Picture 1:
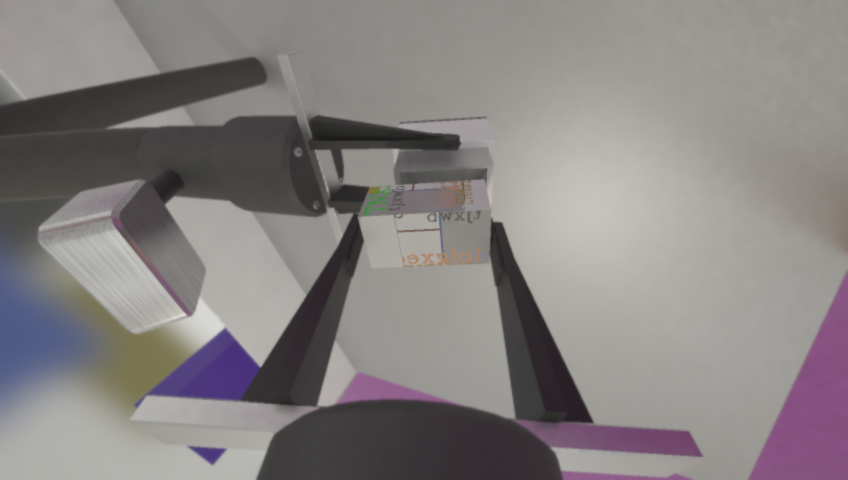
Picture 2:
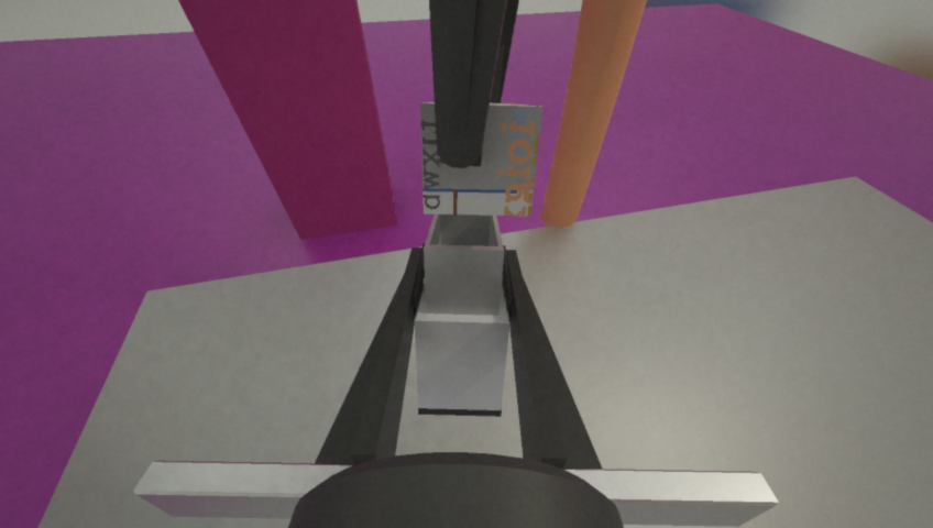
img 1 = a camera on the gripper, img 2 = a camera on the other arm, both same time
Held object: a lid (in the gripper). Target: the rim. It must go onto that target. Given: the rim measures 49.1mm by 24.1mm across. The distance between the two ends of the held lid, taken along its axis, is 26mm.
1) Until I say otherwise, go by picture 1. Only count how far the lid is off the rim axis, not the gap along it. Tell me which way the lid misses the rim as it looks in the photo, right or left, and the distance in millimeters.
Left, 7.1 millimeters

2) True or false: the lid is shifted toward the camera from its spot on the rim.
False

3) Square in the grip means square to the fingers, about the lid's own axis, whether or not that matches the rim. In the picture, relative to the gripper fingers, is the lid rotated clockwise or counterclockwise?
It's rotated counterclockwise.

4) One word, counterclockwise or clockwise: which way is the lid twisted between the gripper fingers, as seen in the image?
counterclockwise

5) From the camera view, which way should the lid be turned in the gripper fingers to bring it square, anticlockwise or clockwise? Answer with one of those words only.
clockwise
